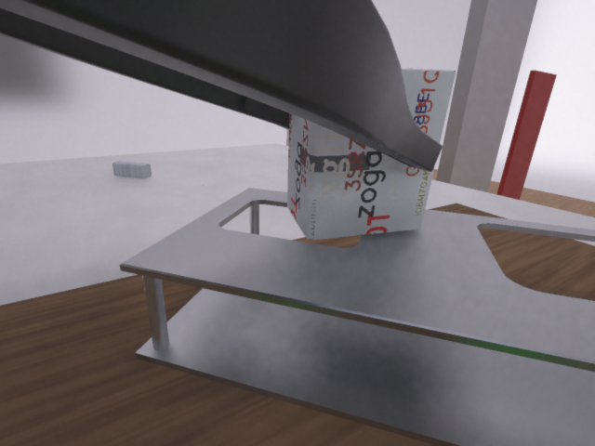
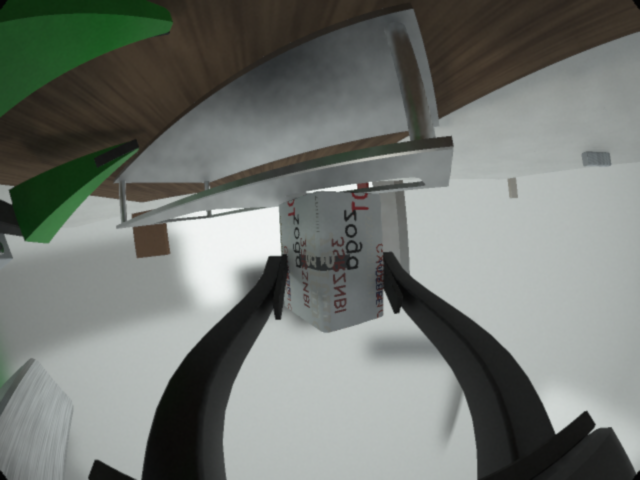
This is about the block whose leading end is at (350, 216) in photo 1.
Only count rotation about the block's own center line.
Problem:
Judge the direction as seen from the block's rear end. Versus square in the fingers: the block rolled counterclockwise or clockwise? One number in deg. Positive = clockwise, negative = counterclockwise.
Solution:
27

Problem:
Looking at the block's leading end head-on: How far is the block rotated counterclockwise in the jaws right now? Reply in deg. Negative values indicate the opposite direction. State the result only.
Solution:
27

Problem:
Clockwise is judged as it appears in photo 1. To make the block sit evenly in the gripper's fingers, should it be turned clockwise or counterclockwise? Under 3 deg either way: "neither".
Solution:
counterclockwise
